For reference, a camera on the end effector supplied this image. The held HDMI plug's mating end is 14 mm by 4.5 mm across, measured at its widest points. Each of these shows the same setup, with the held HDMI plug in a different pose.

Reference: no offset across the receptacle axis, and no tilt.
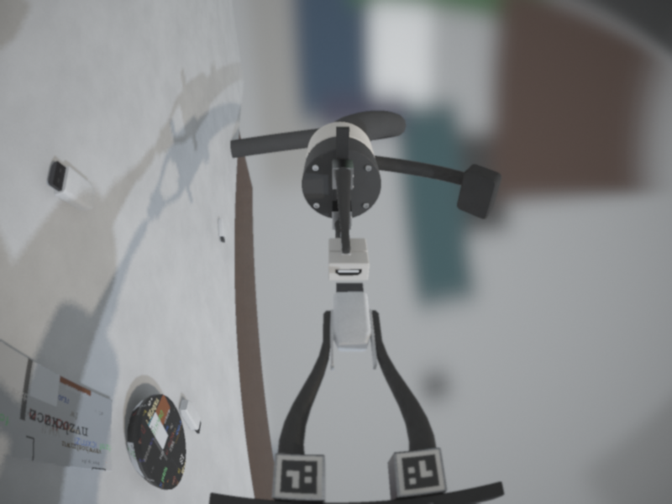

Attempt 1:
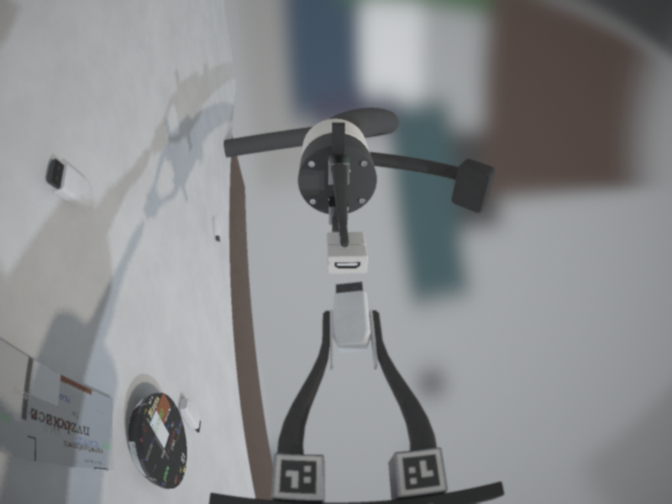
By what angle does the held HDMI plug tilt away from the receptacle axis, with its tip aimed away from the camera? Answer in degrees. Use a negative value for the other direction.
+0.3
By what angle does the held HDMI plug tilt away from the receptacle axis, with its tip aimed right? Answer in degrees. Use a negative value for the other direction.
+1.5
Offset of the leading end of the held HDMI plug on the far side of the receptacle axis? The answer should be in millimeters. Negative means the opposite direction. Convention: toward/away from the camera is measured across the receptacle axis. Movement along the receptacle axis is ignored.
+2
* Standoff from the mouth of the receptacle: 14 mm
